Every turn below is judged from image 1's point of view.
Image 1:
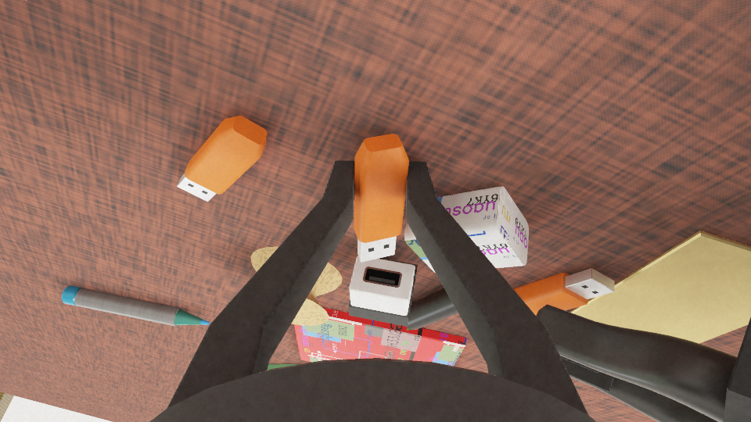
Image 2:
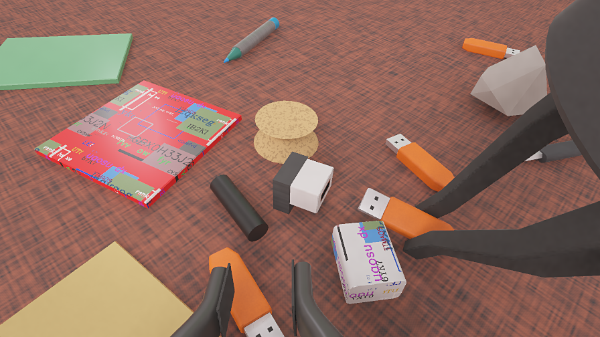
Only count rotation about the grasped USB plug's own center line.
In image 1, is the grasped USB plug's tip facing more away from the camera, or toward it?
away

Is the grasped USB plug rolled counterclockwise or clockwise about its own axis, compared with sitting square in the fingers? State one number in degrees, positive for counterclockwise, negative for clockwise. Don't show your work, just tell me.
+19

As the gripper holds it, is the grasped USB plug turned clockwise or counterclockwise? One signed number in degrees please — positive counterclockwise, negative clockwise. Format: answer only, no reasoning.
+19
